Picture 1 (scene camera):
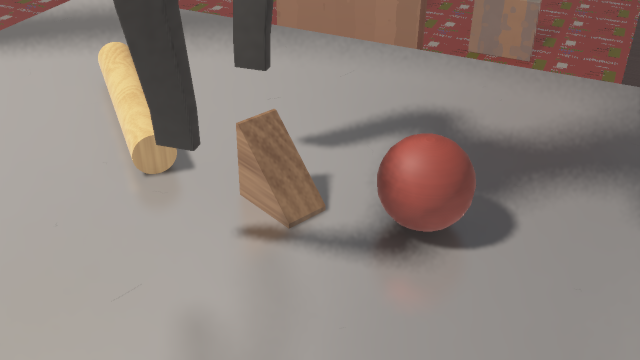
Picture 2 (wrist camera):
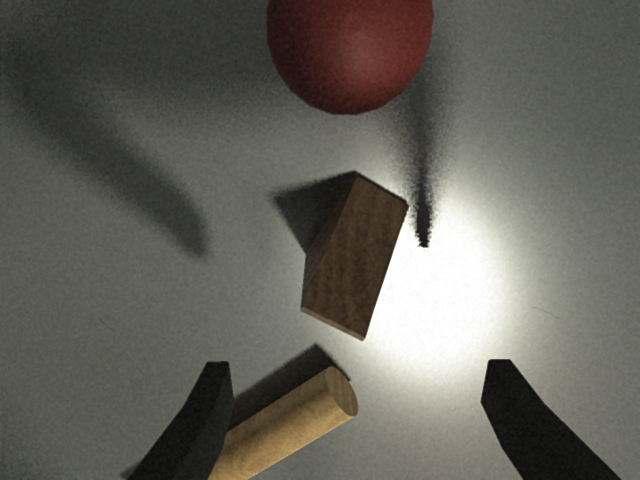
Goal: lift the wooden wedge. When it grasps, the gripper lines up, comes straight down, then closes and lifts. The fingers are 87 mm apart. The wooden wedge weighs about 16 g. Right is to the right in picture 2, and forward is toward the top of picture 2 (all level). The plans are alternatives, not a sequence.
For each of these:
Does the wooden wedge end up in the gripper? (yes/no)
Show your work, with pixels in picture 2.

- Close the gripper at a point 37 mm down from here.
Open fingertips: [249, 321] and [452, 319]
Their height above the table: 18 mm
Way in: clear.
The fingers overlap it by 26 mm from their tips.
They only catch its edge, so the first finger pushes it aside.
Answer: no

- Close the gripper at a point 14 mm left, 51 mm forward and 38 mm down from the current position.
Open fingertips: [203, 208] and [431, 205]
Their height above the table: 17 mm
Way in: clear.
The fingers overlap it by 7 mm from their tips.
They meet a corner or a slope.
That's too steep for friction to hold.
Answer: no
